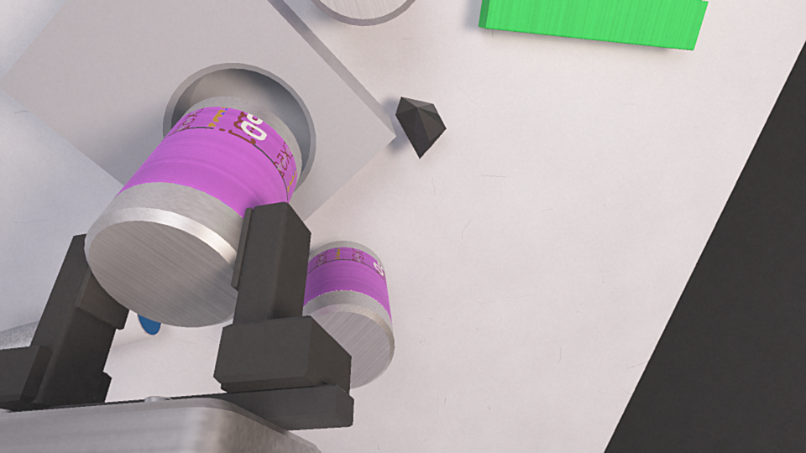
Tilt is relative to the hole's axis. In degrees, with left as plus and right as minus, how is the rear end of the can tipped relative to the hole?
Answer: +9.9°
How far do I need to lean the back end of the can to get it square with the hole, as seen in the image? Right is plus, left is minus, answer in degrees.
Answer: 9.9°
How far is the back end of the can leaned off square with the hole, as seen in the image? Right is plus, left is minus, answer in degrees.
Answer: -9.9°
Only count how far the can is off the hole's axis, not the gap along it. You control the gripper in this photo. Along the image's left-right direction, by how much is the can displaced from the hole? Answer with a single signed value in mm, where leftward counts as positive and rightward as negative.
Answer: -2.3 mm
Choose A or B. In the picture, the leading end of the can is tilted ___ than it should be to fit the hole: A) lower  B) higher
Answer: B
